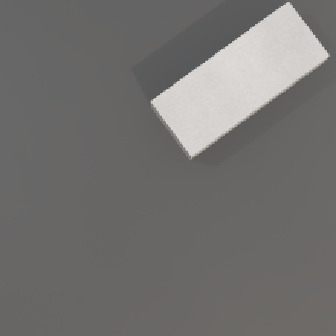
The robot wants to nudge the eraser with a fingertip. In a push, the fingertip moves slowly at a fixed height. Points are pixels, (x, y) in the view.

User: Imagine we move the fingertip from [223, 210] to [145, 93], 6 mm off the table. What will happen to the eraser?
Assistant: It slides, and turns clockwise by about 45° (seen from above).
